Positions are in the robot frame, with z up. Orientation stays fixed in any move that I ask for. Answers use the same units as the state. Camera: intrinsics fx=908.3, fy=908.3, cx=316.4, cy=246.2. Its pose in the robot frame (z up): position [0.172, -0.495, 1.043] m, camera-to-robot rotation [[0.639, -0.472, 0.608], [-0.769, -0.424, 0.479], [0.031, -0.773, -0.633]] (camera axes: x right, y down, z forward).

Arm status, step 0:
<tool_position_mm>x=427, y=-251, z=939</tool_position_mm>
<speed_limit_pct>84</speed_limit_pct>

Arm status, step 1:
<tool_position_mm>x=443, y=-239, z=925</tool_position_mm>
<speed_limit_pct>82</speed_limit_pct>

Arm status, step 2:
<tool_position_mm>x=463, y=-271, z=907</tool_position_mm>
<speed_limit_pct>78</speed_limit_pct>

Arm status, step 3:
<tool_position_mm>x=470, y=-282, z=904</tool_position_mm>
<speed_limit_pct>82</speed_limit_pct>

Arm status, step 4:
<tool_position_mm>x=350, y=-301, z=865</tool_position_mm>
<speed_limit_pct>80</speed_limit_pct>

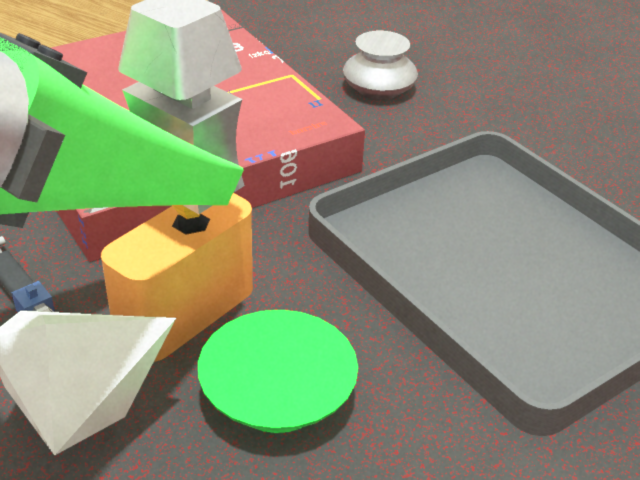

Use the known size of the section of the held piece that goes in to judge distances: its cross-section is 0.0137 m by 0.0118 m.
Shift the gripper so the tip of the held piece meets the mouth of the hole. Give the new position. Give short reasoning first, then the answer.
Now at x=350, y=-301, z=865
Move by x=0, y=0, z=-5
x: 350 + 0 = 350
y: -301 + 0 = -301
z: 865 - 5 = 860
Answer: x=350, y=-301, z=860

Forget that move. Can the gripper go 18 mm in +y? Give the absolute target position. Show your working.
Now at x=350, y=-301, z=865
Move by x=0, y=18, z=0
x: 350 + 0 = 350
y: -301 + 18 = -283
z: 865 + 0 = 865
Answer: x=350, y=-283, z=865
